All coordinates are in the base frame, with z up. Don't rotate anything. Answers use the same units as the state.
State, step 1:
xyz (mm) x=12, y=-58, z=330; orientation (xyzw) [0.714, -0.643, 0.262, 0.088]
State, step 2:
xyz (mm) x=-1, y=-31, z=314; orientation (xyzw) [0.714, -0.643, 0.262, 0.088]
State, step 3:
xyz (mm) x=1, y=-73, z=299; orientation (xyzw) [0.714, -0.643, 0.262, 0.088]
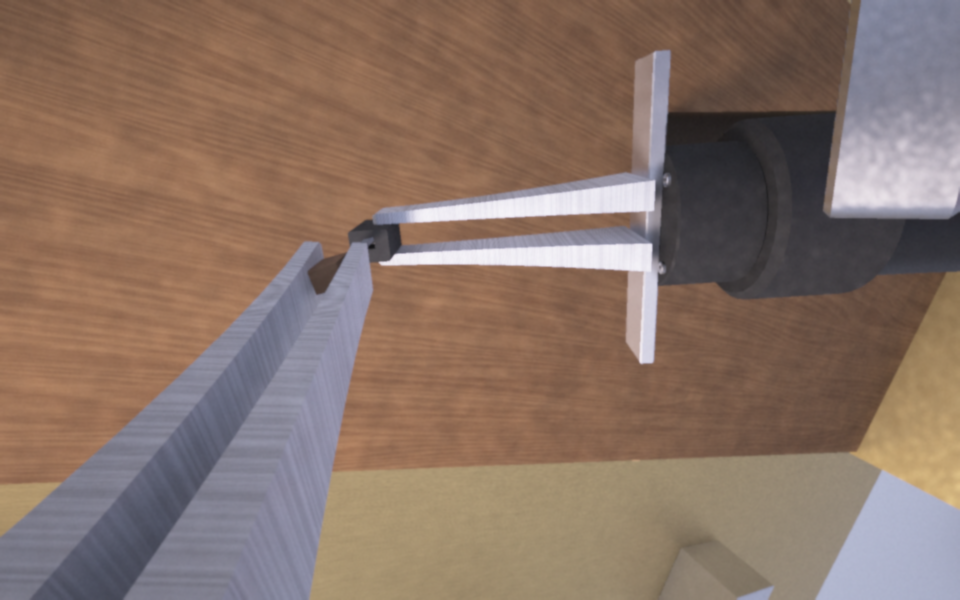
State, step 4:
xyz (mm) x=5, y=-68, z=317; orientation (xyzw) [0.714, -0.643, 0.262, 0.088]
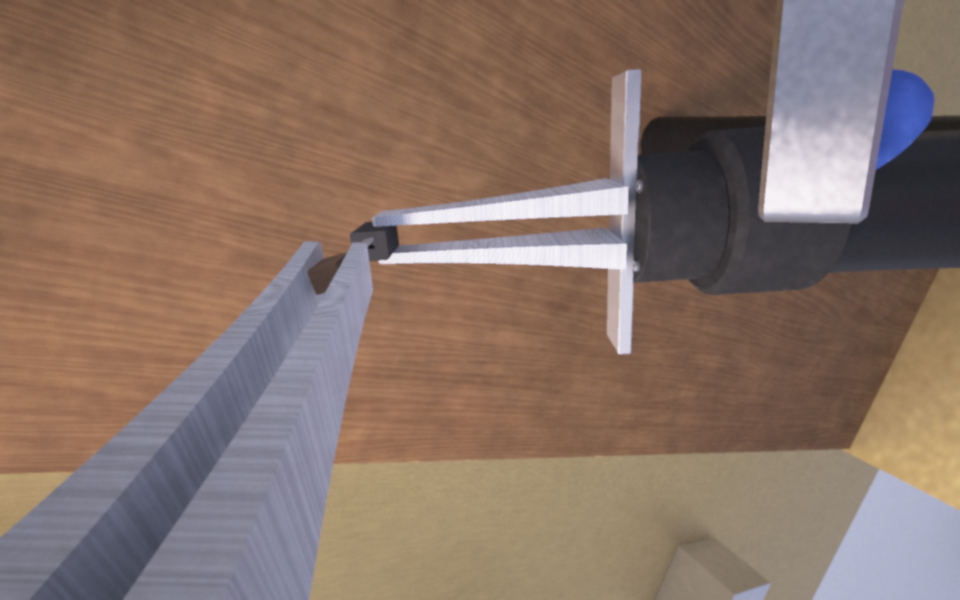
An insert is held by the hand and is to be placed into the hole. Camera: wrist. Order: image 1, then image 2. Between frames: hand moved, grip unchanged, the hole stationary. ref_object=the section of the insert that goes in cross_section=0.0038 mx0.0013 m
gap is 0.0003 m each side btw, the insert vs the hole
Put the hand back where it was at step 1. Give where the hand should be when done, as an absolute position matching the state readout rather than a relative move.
x=12, y=-58, z=330
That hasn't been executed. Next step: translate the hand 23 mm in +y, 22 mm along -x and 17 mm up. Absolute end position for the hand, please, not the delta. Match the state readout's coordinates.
x=-17, y=-45, z=334
